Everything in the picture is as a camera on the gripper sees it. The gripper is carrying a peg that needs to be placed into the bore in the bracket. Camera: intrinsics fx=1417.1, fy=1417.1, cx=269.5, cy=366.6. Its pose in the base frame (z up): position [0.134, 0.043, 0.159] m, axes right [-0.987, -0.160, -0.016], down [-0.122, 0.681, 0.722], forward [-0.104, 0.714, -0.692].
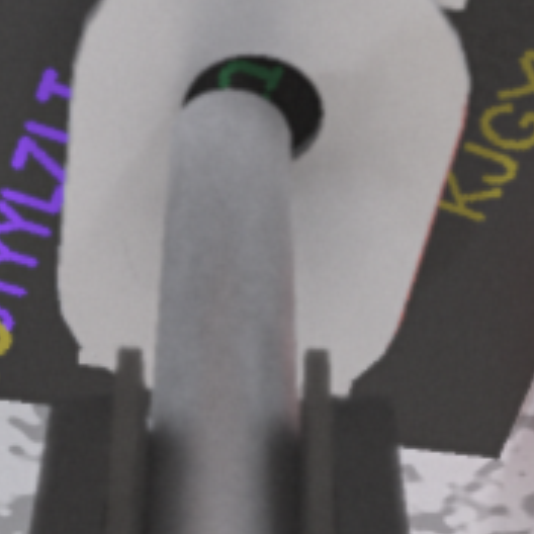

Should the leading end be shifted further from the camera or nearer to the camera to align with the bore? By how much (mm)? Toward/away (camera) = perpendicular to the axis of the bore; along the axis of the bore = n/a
Nearer, 1.4 mm
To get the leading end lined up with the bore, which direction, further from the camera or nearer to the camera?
Nearer
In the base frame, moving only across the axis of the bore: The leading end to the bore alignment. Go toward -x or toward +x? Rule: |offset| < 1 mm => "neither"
-x
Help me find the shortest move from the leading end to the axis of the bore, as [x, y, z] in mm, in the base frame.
[-2.3, -1.7, 0.0]
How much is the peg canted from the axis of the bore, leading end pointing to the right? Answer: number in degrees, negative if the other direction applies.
-1.3
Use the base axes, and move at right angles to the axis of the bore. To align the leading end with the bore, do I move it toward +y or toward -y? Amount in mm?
-y, 1.7 mm
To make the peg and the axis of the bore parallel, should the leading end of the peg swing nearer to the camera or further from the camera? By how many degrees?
Nearer, 2.0°
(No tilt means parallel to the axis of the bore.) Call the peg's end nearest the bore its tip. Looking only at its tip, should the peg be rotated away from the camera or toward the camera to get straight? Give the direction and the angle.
Toward the camera, 2.0°
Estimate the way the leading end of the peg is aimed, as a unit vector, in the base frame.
[0.02, 0.04, -1.00]
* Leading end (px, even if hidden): (230, 132)
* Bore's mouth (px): (253, 114)
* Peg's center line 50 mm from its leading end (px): (223, 468)
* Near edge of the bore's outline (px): (256, 54)
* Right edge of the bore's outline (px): (323, 118)
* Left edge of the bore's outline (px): (181, 110)
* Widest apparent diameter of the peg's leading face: 87 px
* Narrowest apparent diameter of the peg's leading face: 72 px
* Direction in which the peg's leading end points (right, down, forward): [-0.01, -0.70, 0.72]
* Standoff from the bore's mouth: 1.5 mm
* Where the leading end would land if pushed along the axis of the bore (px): (230, 123)
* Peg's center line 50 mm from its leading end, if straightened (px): (209, 481)
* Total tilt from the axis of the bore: 2.4°
